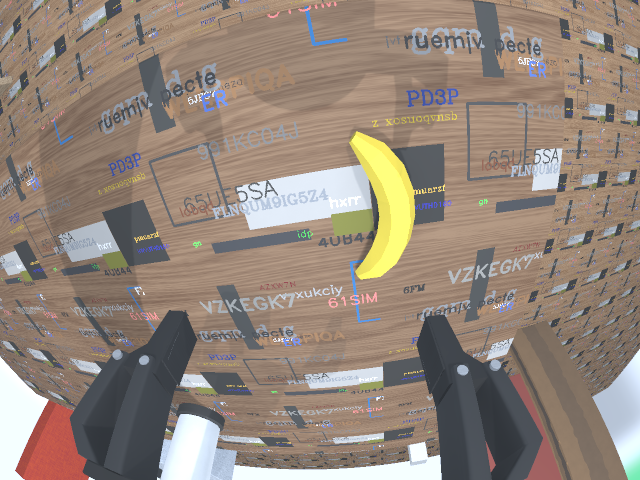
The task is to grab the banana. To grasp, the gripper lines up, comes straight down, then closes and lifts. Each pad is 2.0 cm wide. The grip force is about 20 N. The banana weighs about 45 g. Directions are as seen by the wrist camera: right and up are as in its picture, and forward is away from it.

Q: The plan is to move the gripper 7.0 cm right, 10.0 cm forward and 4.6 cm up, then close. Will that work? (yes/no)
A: yes

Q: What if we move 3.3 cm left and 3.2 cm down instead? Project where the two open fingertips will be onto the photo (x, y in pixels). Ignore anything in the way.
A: [147, 375] and [349, 395]

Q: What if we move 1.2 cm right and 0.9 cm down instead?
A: [216, 346] and [442, 346]

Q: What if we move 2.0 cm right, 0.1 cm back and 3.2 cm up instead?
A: [225, 261] and [463, 262]

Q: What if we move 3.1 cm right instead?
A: [252, 330] and [476, 325]

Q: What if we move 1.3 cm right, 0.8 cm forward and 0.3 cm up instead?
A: [220, 318] and [439, 318]

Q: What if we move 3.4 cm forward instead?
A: [216, 310] and [401, 313]

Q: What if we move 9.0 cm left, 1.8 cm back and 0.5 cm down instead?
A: [52, 322] and [213, 355]

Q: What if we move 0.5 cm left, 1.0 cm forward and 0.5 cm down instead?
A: [191, 329] and [403, 335]
